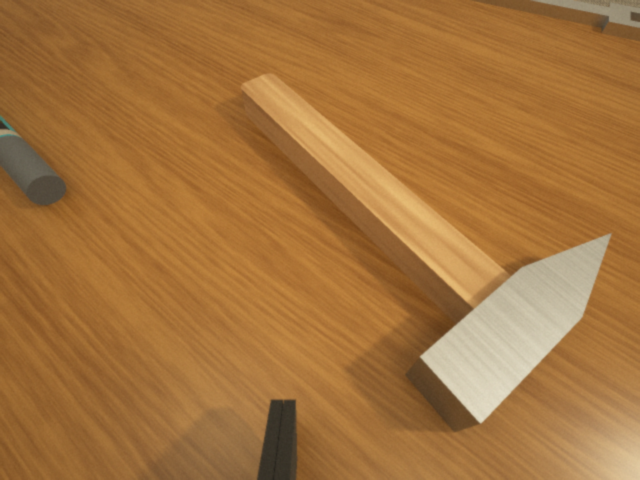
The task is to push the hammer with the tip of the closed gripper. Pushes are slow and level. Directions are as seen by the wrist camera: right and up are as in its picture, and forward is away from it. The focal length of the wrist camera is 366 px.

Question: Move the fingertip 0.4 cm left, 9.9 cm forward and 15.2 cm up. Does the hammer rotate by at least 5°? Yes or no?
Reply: Yes
